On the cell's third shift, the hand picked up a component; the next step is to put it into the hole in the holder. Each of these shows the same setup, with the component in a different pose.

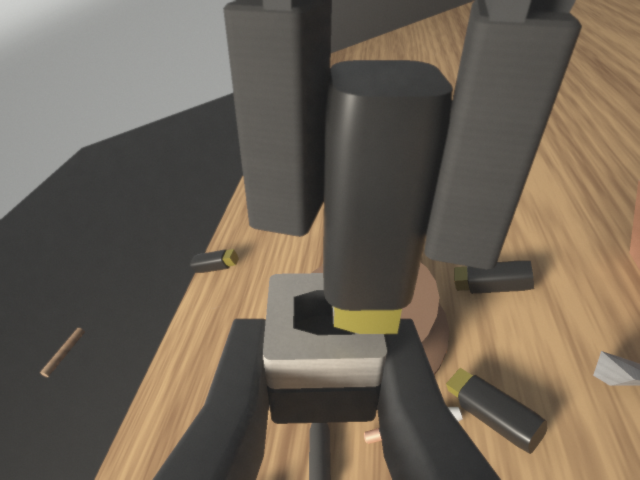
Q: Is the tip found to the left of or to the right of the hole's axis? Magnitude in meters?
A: 0.0084 m right

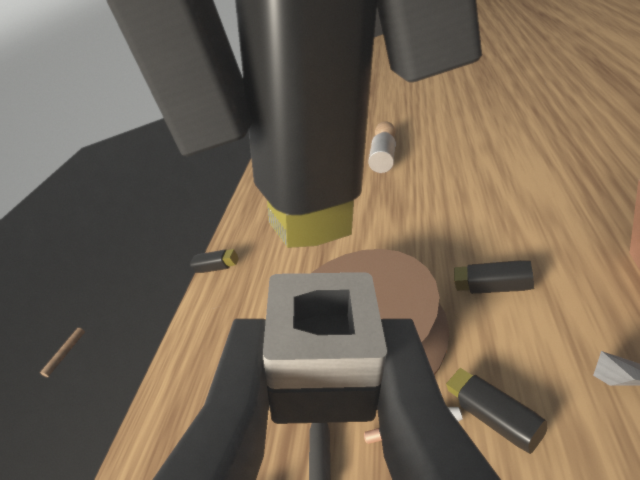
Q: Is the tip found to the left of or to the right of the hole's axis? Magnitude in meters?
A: 0.0032 m left

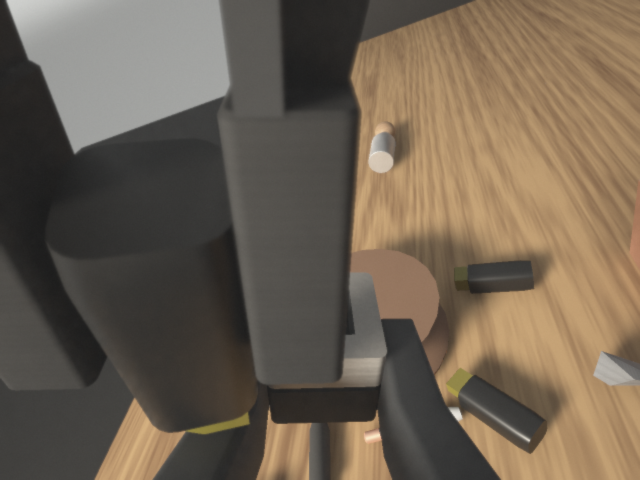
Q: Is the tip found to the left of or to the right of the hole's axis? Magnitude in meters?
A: 0.0235 m left

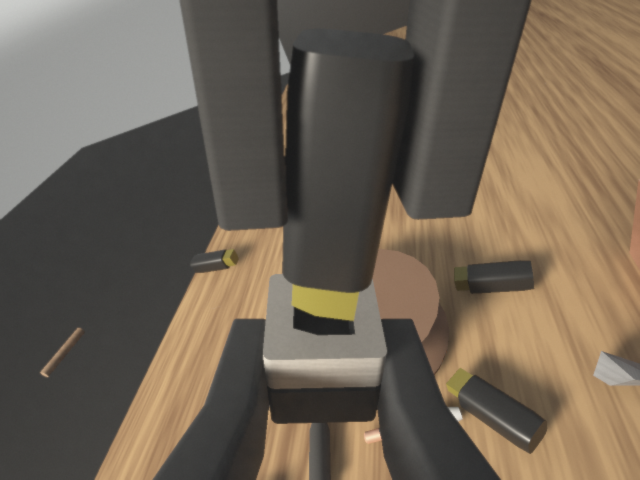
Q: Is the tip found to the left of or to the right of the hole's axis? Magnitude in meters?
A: 0.0003 m right

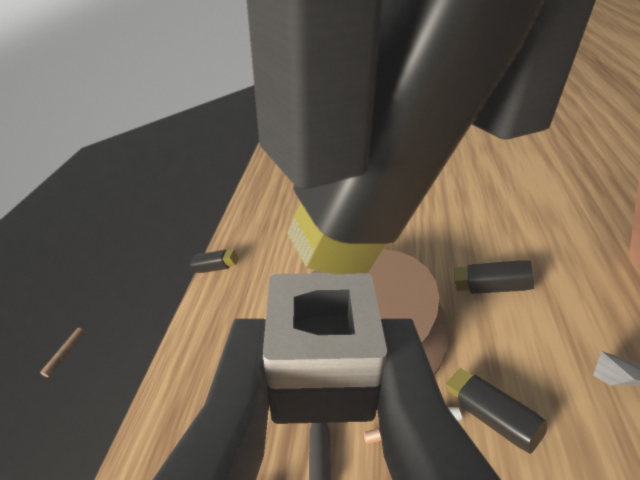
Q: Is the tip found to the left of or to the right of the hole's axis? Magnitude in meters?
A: 0.0002 m right

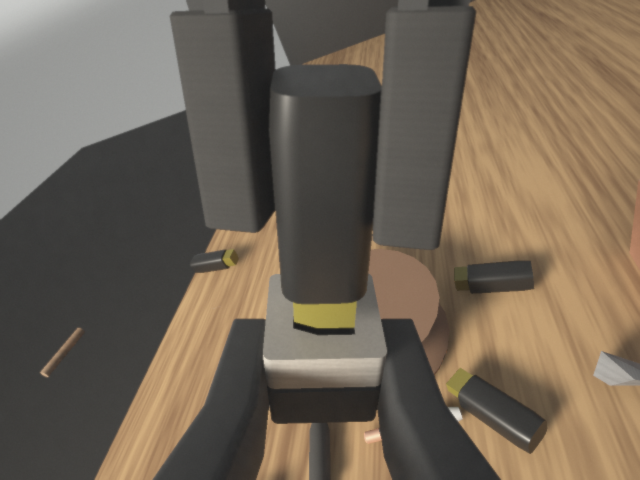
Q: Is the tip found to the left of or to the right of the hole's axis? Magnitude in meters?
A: 0.0000 m
